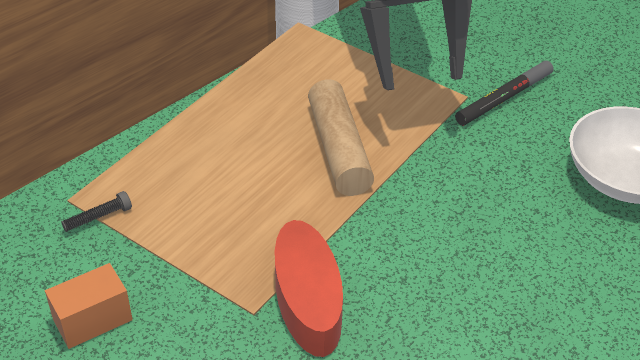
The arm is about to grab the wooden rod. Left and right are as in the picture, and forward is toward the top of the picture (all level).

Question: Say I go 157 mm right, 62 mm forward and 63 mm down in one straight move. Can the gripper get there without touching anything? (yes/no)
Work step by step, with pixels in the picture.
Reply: Path of the gripper's tip: [422, 83] to [560, 95]
Height above the table: 81 mm to 18 mm
Nothing is in the way.
Answer: yes
